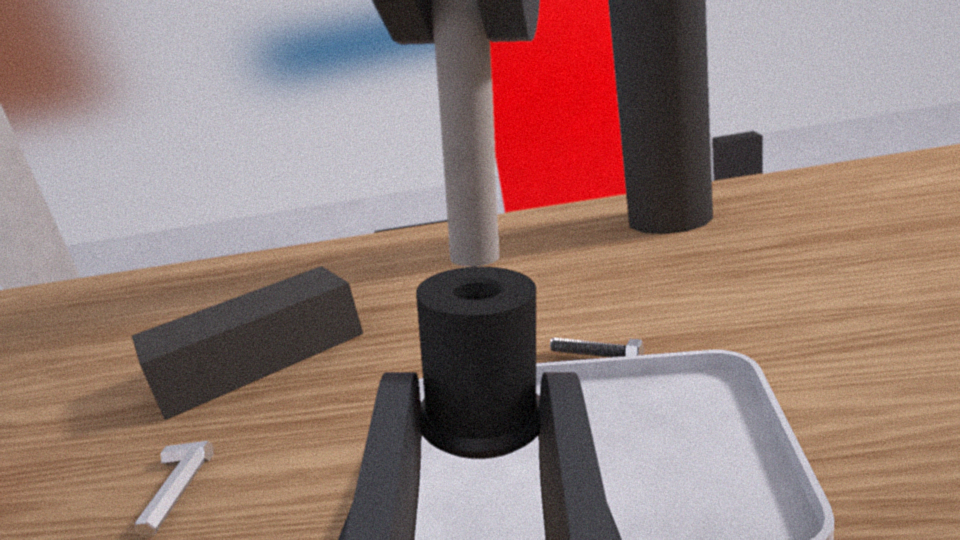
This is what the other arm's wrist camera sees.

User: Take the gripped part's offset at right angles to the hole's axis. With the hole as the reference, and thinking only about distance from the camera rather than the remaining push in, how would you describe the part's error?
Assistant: Closer to the camera than the target
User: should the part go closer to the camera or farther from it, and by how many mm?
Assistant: farther from the camera, 13.0 mm
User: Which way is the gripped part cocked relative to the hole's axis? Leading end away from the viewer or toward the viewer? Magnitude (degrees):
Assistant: 0°
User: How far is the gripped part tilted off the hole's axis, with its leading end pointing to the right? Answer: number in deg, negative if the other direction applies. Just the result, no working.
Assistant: 1
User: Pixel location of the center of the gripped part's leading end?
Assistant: [474, 257]
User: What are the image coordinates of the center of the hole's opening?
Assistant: [476, 288]
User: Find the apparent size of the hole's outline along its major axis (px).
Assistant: 48 px
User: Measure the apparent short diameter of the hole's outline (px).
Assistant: 19 px
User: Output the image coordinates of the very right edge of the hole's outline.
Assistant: [499, 287]
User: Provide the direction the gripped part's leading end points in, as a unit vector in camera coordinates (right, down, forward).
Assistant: [0.05, 0.93, 0.37]
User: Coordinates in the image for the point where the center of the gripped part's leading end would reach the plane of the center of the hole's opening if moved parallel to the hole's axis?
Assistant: [477, 325]
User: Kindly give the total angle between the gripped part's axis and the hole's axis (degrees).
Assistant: 1°
